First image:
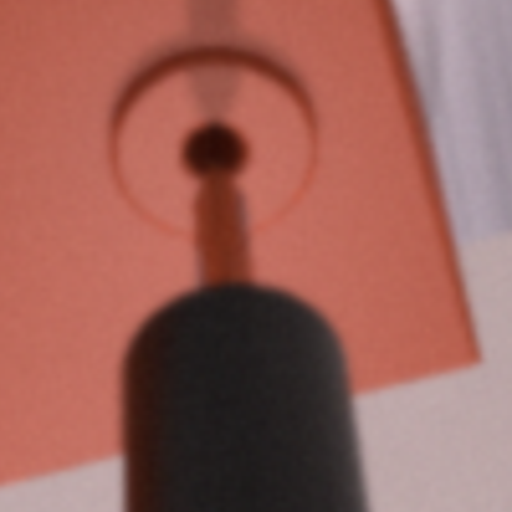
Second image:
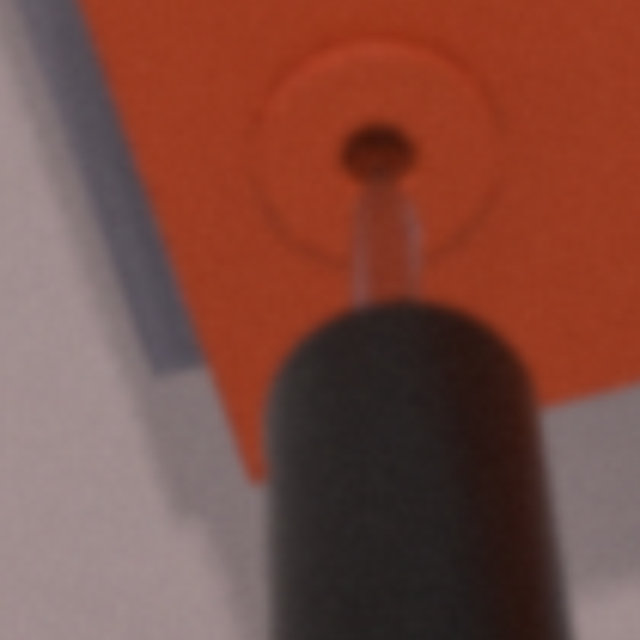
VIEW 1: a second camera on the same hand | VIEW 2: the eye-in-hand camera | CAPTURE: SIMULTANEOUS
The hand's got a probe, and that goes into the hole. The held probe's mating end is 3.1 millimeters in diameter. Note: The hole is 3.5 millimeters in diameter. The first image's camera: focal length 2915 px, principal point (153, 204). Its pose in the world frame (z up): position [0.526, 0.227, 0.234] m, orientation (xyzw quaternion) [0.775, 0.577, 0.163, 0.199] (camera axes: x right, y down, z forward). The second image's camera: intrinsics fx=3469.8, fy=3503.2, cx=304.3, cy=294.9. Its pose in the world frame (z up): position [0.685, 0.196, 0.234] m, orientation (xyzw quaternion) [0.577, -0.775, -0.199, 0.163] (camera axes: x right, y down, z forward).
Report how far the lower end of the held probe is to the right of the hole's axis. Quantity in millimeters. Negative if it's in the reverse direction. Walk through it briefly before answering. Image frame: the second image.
Tip at (378, 169), hole at (378, 161)
Gap along the axis ≈ 1.1 mm
Pushed straight in, it lands at (377, 158)
Its miss has a component of 0.7 px to the left
Scale that way ≈ 20.42 px/mm
Offset = 0.7 / 20.42 = 0.0 mm
Answer: 0.0
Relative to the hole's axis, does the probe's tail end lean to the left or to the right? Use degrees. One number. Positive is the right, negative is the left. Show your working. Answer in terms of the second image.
Tip at (378, 169)
30 mm back along its center line: (409, 511)
If it were straight, that would be at (409, 511)
The difference has a component of 0.0 px to the left
At about 24.29 px/mm, that's 0.0 / 24.29 = 0.0 mm
Its tail end leans asin(0.0 / 30) = 0° that way
Answer: 0
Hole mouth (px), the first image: (214, 153)
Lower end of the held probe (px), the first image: (215, 164)
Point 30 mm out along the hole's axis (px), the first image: (239, 441)
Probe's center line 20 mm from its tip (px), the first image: (231, 348)
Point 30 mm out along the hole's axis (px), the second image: (408, 499)
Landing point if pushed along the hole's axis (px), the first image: (215, 155)
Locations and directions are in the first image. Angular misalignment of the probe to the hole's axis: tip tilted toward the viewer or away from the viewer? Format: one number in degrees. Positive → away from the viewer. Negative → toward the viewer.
0
